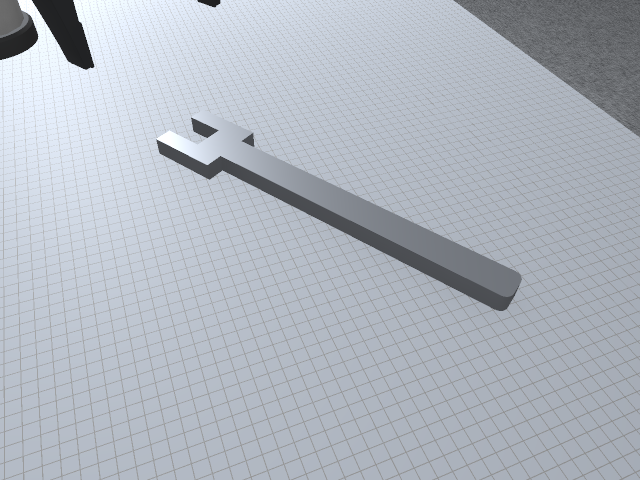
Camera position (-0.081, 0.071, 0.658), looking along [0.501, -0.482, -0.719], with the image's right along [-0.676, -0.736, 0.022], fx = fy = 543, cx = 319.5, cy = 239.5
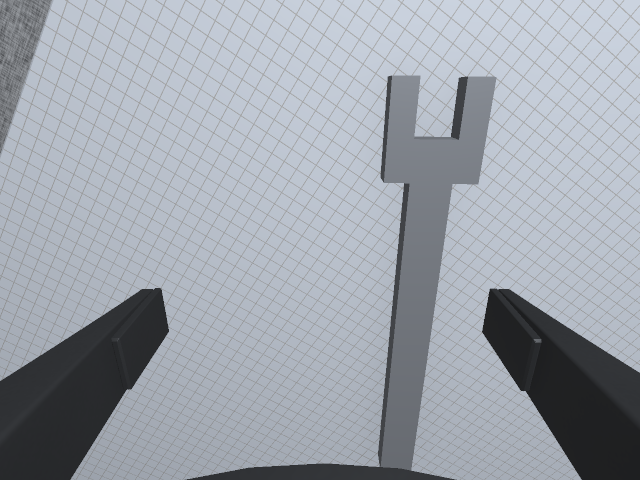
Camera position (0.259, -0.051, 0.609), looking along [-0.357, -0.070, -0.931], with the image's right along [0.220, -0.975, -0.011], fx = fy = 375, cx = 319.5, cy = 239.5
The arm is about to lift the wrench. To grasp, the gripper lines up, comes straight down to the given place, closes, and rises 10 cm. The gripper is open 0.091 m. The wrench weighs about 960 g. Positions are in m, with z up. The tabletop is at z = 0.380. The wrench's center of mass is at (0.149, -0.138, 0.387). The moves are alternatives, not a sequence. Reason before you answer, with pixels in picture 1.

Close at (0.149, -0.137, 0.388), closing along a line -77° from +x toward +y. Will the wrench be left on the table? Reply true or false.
Open fingertips: (271, 228) and (341, 163)
Their height above the table: 0.008 m
Way in: clear.
The fingers overlap it by 0.007 m from their tips.
Width at the pads: 0.024 m
Once gripped, the pads press on it head-on.
Weight: about 960 g
Center of mass: (309, 193), 0.000 m horizontally from the middle of where it's gripped
The pads can hold that.
Answer: false

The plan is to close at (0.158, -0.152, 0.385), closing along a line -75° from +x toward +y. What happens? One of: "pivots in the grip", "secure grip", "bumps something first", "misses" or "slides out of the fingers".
Open fingertips: (281, 214) and (344, 152)
Their height above the table: 0.005 m
Way in: clear.
The fingers overlap it by 0.009 m from their tips.
Width at the pads: 0.024 m
Once gripped, the pads press on it head-on.
Weight: about 960 g
Center of mass: (309, 193), 0.005 m horizontally from the middle of where it's gripped
The pads can hold that.
Answer: secure grip

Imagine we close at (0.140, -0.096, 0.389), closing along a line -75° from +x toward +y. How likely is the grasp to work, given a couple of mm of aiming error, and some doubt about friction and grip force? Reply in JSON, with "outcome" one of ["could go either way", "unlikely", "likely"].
Open fingertips: (233, 264) and (308, 189)
Their height above the table: 0.009 m
Way in: a finger hits the wrench at (317, 187).
Answer: {"outcome": "unlikely"}
